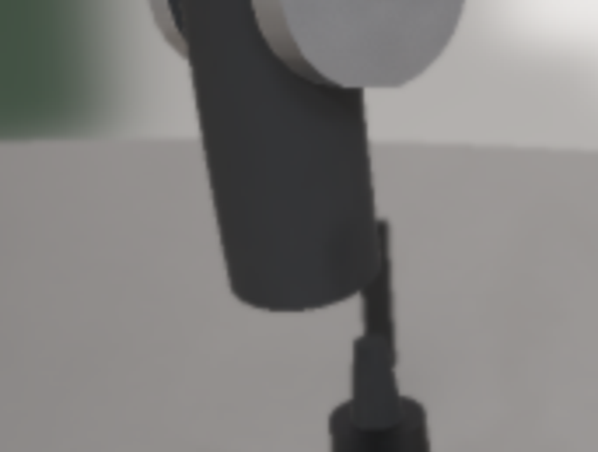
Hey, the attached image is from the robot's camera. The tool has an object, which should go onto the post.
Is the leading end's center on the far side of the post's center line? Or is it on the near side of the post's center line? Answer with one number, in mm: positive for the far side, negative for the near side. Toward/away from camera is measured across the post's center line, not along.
-5.7

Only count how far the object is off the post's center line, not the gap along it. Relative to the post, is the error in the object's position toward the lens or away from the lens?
Toward the lens

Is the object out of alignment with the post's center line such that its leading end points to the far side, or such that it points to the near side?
far side

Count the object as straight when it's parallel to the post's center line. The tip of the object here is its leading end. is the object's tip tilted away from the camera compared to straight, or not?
yes

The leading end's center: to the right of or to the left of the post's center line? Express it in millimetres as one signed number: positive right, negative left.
-6.5

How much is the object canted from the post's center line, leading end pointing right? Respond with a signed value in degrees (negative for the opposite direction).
+2.8

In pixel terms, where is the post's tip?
(370, 340)

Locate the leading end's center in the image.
(305, 273)

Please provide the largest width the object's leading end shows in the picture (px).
153

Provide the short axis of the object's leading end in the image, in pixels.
71

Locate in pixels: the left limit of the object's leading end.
(230, 284)

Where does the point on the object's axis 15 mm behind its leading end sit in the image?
(285, 140)

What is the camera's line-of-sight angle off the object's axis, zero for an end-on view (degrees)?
62.4

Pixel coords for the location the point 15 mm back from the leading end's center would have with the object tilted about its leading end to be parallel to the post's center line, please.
(293, 134)

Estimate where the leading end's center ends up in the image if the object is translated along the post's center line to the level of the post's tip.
(315, 367)

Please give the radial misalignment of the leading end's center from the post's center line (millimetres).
8.6
